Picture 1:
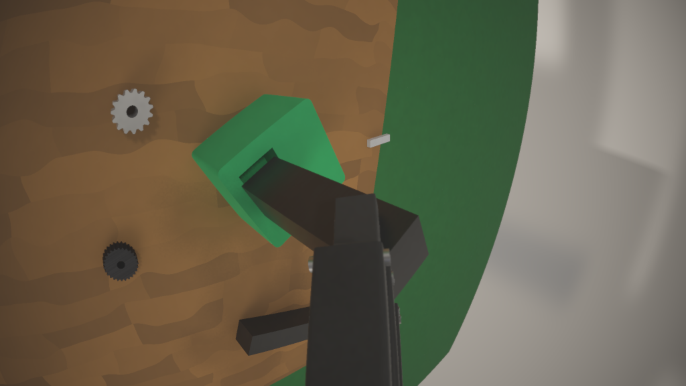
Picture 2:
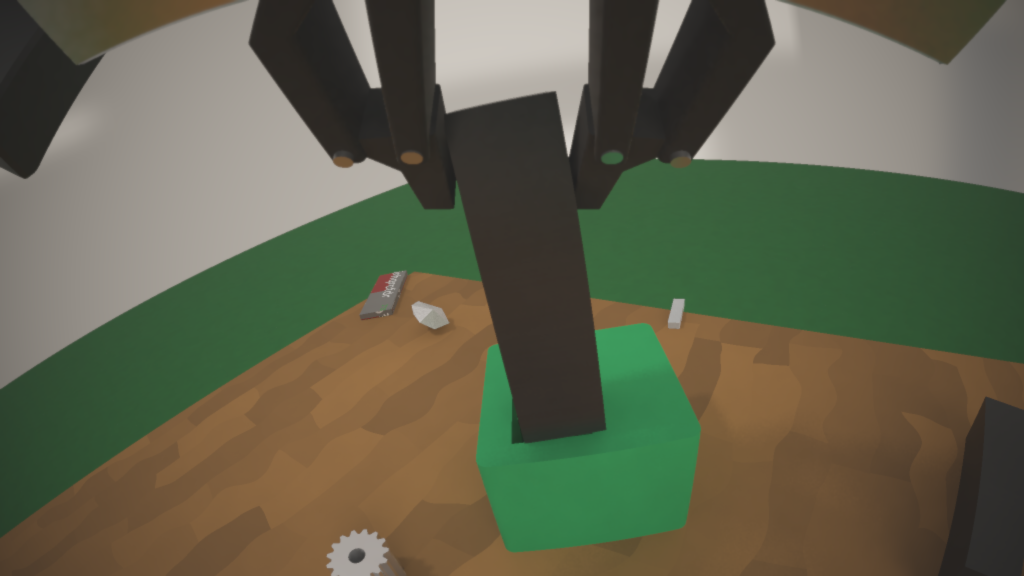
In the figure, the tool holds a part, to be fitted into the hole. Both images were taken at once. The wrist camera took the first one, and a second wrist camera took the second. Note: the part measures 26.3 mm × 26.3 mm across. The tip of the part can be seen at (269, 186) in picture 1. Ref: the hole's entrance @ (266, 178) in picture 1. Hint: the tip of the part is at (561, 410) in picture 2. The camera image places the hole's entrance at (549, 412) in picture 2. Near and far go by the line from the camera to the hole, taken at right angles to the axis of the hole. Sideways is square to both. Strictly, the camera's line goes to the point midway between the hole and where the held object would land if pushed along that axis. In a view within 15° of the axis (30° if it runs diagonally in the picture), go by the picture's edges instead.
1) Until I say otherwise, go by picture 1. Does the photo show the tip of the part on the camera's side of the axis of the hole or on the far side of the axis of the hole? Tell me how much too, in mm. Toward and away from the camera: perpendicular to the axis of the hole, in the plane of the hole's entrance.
3 mm to the far side
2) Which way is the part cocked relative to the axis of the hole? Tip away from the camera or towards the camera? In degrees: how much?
2.2 degrees away
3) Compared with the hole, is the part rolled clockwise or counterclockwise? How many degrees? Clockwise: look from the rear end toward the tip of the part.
0.6 degrees counterclockwise
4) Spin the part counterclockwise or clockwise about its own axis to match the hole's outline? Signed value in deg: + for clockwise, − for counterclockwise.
0.6
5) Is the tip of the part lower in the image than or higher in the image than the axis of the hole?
Lower
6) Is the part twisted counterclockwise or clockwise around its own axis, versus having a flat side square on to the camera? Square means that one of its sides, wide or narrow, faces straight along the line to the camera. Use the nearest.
Clockwise
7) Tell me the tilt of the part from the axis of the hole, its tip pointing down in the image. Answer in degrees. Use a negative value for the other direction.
0.1
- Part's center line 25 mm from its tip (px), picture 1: (291, 199)
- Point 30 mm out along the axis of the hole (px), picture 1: (295, 193)
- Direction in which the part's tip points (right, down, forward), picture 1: [-0.67, -0.30, 0.68]
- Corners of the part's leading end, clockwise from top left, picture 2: (523, 393), (594, 380), (606, 430), (524, 443)
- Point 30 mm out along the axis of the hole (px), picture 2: (538, 340)
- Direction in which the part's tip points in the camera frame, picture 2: [0.20, 0.89, 0.42]
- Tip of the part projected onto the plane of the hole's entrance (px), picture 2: (562, 415)
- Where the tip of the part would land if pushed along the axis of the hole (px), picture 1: (267, 185)
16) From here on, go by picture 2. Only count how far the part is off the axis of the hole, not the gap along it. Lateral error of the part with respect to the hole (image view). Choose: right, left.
Right
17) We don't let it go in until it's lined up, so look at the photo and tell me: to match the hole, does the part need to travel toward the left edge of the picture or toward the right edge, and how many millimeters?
Toward the left edge, 4 mm
